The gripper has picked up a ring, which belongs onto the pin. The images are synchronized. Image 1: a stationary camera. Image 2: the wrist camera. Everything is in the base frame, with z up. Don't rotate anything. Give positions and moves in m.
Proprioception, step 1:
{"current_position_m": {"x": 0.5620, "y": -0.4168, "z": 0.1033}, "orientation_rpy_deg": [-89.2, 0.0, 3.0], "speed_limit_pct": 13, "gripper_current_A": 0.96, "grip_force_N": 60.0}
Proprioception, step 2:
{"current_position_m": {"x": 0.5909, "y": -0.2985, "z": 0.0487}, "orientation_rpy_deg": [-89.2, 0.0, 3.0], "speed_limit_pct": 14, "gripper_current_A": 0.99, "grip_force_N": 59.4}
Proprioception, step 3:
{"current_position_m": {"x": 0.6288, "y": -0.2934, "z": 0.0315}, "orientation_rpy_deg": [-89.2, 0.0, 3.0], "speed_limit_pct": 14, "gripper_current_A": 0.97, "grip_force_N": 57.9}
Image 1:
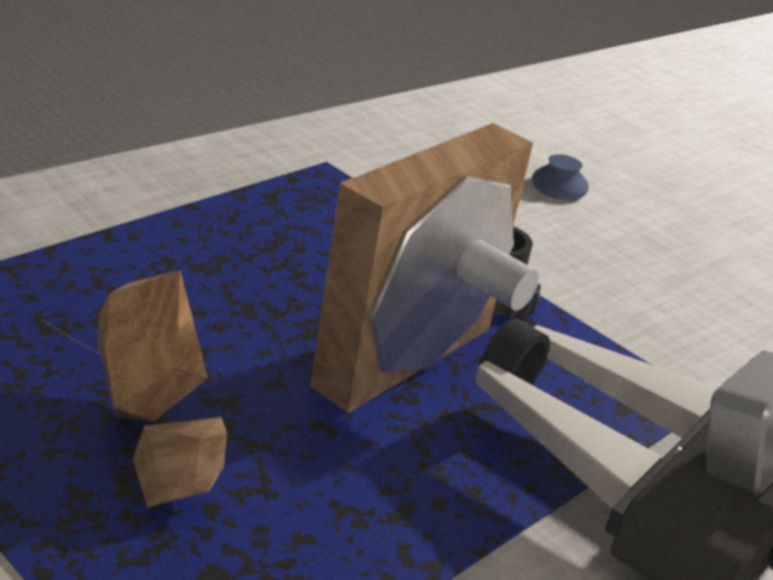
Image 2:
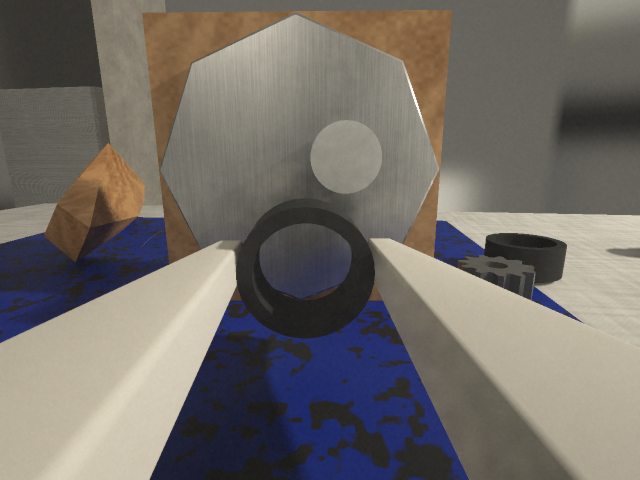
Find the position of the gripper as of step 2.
{"x": 0.5909, "y": -0.2985, "z": 0.0487}

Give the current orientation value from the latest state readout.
[-89.2, 0.0, 3.0]
